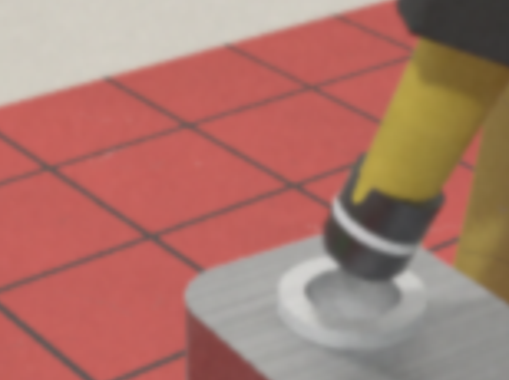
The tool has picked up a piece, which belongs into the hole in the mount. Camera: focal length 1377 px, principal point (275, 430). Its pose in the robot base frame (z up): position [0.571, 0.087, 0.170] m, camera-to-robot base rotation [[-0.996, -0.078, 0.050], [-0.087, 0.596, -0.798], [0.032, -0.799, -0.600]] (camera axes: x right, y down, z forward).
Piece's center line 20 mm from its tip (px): (452, 86)

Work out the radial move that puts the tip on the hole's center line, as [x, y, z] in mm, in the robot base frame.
[0.4, -1.5, 0.0]

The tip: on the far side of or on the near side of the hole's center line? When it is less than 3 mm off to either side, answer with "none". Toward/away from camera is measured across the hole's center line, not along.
none

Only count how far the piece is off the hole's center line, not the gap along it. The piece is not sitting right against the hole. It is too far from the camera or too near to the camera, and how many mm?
Too near to the camera, by 2 mm.

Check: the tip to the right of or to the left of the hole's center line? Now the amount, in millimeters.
0 mm
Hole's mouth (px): (353, 292)

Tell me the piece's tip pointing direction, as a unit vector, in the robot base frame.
[0.36, 0.00, -0.93]
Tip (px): (359, 257)
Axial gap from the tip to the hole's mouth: 5 mm

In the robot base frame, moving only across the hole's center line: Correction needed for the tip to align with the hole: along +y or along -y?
-y
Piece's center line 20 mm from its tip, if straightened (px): (374, 66)
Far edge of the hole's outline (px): (354, 267)
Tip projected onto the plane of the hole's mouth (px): (356, 300)

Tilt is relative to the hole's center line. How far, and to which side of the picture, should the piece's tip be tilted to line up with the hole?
21° to the right

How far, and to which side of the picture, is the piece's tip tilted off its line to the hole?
21° to the left
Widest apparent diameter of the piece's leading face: 81 px
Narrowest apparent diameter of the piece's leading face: 38 px

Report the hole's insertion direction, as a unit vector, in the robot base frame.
[0.00, 0.00, -1.00]

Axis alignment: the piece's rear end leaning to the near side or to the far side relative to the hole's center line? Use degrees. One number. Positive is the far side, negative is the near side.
0
